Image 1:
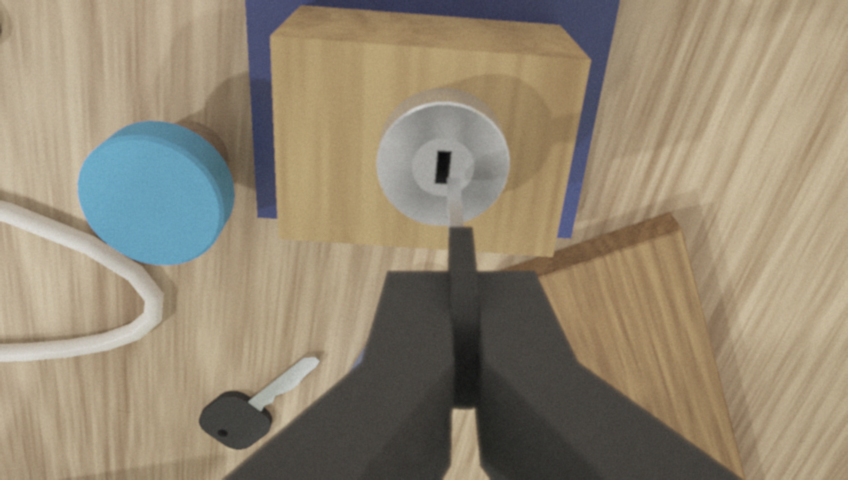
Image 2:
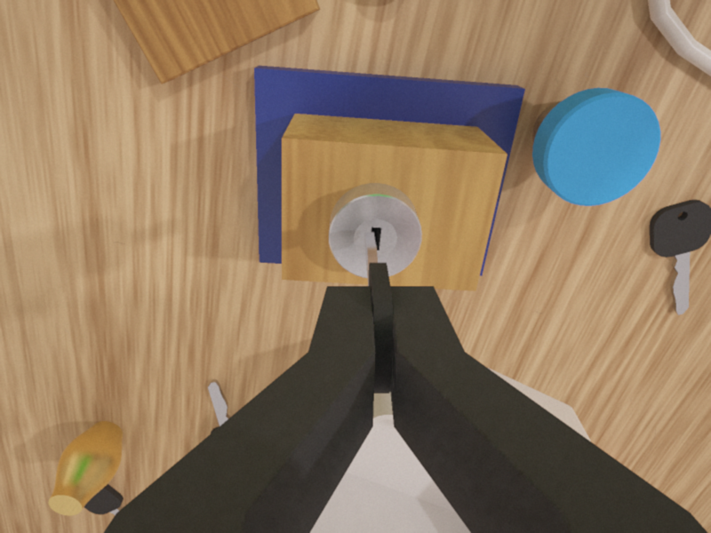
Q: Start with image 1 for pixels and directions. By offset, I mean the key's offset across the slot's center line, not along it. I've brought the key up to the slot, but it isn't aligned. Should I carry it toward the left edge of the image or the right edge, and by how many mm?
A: The left edge, 2 mm
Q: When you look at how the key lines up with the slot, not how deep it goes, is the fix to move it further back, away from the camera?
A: No
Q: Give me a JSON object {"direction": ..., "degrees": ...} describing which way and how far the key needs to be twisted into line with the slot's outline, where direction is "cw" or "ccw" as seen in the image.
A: {"direction": "cw", "degrees": 4}
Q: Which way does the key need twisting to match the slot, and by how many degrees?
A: Clockwise, 4°
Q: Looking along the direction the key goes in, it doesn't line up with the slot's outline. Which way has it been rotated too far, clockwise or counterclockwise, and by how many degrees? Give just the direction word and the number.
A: counterclockwise 4
